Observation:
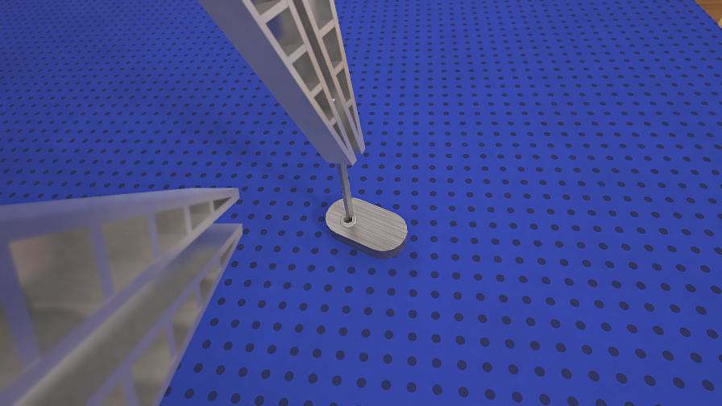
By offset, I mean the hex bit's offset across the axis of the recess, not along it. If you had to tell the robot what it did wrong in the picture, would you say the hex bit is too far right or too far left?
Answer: I'd say it's too far right.
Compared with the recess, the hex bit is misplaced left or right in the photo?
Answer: Right
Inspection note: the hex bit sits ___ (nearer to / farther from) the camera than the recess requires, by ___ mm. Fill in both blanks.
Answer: Farther from, 2.7 mm
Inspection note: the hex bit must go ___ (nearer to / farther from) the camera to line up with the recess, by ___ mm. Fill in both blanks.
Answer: Nearer to, 2.7 mm
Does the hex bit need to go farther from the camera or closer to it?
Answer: Closer to the camera, by 2.7 mm.
